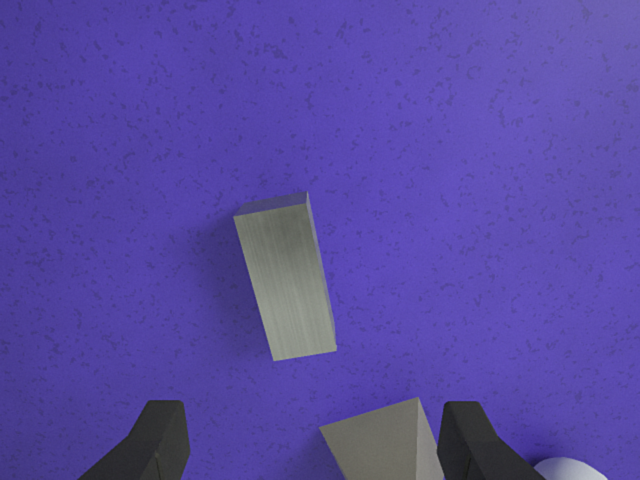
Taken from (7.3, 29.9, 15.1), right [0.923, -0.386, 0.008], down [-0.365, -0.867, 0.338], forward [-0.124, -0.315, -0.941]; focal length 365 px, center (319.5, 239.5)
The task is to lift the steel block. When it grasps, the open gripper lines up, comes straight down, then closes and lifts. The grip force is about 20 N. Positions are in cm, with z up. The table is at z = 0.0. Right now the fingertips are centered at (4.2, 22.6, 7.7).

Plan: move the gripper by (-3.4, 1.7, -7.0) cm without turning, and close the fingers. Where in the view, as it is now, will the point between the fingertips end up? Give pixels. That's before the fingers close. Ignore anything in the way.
(229, 291)

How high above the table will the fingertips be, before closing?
0.8 cm

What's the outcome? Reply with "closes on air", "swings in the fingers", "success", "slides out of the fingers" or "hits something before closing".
hits something before closing
